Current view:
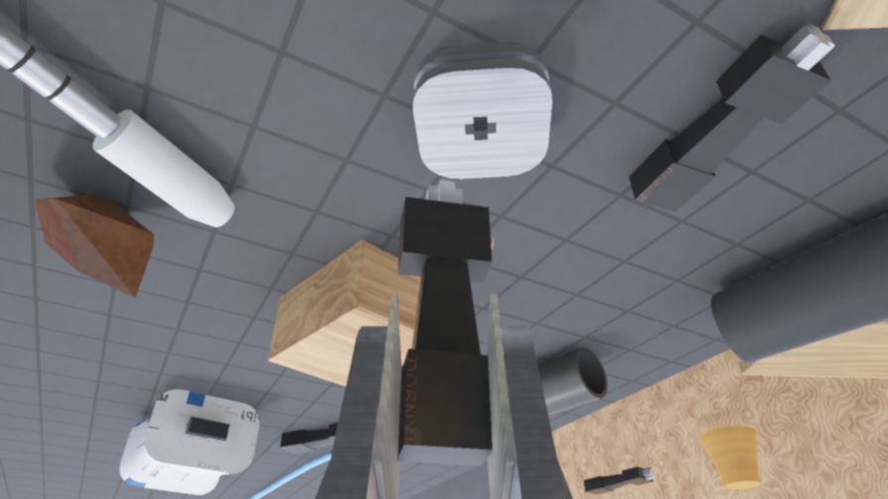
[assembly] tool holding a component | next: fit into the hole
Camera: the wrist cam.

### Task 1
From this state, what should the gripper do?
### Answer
Twist the component 16° counterclockwise, as seen from its tail end. Move the component 7.7 mm right and 2.2 mm farther from the camera. Then push it straight in.

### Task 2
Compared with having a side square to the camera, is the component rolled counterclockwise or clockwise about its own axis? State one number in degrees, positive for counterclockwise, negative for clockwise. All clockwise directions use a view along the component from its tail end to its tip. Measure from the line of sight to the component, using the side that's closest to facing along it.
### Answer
-11

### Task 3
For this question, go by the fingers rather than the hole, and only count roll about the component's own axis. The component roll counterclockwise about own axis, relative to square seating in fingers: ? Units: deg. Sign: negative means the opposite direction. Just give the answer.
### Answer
-11

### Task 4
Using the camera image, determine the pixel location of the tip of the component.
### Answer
(444, 191)

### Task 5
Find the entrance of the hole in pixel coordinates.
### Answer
(480, 128)

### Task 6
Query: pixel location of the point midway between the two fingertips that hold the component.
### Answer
(443, 350)

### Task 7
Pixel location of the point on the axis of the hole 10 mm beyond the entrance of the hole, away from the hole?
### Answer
(482, 162)

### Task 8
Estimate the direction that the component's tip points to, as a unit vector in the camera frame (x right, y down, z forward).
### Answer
[0.00, -0.81, 0.58]

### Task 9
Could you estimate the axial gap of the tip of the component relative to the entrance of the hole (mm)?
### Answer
19.5

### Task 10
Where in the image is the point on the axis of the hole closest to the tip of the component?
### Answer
(484, 198)

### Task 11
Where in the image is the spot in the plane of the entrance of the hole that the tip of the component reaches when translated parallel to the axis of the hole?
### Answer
(444, 122)

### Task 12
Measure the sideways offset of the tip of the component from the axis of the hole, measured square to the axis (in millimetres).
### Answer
8.0
